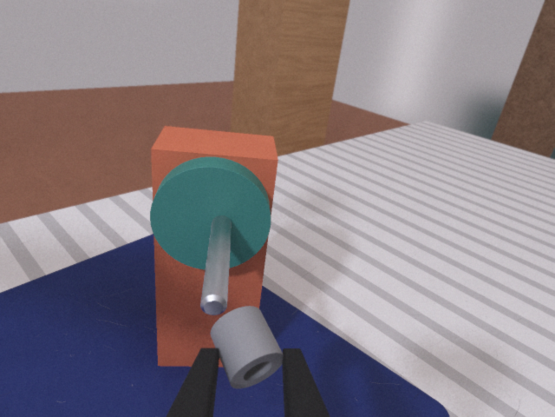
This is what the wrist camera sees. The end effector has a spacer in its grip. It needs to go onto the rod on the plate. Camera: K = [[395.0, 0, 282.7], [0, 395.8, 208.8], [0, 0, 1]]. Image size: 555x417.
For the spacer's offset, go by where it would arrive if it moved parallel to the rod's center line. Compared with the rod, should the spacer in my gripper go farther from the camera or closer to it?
It should go closer to the camera.
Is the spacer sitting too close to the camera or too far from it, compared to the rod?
Too far
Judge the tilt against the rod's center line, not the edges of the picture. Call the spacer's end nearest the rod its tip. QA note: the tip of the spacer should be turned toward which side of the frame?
Right
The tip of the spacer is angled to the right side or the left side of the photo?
It is angled to the left side.
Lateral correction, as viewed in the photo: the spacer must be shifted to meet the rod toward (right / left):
Left
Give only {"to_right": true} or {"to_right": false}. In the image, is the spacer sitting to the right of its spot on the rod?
{"to_right": true}
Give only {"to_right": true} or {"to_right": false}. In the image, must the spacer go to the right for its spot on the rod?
{"to_right": false}
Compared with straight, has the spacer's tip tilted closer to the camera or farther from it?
Closer to the camera.
